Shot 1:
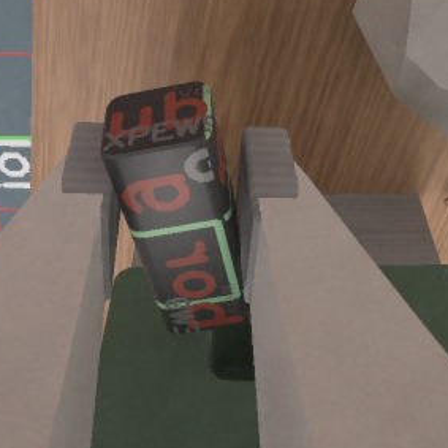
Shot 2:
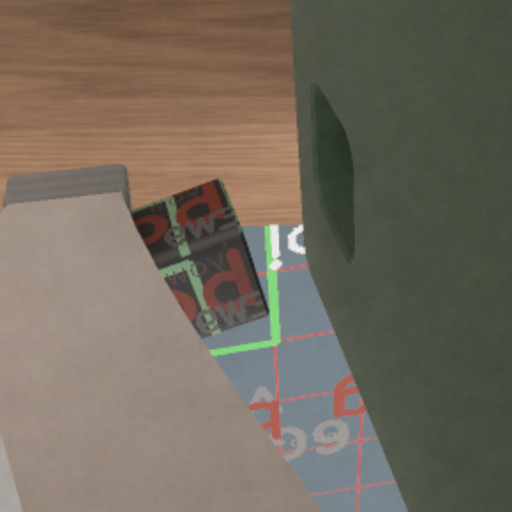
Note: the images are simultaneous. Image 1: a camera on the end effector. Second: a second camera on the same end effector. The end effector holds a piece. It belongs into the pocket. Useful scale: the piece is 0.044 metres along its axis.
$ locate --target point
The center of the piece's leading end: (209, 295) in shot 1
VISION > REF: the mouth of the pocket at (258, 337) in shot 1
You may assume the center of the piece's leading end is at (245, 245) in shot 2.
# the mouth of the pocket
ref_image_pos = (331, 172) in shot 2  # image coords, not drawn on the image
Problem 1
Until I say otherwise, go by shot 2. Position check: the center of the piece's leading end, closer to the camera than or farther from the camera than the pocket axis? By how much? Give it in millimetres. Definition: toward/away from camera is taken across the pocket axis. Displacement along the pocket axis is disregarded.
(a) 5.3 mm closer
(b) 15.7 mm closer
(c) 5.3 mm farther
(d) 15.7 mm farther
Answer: c
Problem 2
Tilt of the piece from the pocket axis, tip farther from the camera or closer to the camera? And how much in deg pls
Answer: closer, 3 degrees
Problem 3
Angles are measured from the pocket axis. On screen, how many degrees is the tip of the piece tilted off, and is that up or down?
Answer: 9°, up
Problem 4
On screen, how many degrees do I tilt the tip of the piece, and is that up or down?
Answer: 9°, down
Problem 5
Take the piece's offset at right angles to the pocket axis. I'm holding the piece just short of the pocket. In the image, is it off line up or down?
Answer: down
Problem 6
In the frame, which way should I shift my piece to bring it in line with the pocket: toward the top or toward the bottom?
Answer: top
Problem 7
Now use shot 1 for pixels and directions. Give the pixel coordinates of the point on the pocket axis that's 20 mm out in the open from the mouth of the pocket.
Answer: (258, 269)
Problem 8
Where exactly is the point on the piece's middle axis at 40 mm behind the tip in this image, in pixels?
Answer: (161, 134)
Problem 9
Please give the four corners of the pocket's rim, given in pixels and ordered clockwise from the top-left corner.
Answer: (210, 300), (304, 300), (311, 378), (206, 378)
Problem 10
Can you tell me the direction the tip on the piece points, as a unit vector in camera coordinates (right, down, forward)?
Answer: [0.19, 0.75, 0.63]
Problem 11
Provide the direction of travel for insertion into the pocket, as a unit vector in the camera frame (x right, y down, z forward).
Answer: [0.04, 0.79, 0.61]
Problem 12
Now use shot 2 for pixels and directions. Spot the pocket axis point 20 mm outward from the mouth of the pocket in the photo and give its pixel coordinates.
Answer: (193, 200)
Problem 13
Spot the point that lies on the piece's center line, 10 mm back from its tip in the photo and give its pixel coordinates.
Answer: (182, 267)
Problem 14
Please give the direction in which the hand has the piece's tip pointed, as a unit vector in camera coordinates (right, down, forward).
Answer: [0.93, -0.33, -0.14]
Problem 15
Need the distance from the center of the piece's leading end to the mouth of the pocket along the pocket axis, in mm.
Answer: 13.4 mm
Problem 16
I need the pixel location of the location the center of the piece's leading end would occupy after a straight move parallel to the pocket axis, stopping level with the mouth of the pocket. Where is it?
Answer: (333, 227)
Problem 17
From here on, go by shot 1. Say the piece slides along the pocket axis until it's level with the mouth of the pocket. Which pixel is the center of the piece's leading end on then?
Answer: (212, 339)
